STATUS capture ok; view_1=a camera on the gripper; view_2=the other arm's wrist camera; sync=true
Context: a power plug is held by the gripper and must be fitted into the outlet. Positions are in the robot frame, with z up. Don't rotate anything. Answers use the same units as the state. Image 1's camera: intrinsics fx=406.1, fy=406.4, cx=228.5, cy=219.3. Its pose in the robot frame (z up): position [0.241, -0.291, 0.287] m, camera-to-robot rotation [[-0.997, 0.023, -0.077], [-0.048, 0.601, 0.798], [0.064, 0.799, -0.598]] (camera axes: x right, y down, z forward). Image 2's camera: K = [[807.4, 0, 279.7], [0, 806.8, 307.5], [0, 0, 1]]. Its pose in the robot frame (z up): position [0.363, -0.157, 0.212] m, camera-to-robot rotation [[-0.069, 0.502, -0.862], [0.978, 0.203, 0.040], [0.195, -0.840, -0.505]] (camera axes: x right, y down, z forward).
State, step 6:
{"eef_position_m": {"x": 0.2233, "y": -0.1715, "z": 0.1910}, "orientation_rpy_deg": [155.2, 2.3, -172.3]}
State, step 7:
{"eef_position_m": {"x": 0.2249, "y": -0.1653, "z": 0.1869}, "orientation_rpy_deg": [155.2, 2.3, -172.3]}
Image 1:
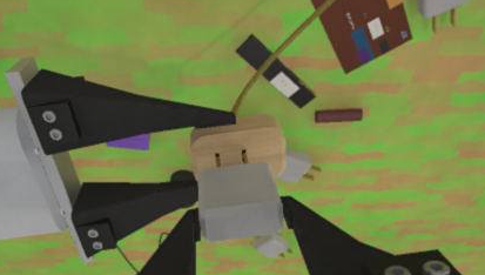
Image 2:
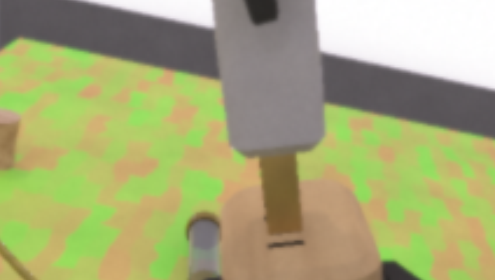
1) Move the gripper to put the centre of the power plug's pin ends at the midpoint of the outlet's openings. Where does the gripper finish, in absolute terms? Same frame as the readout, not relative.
{"x": 0.2250, "y": -0.1648, "z": 0.1848}
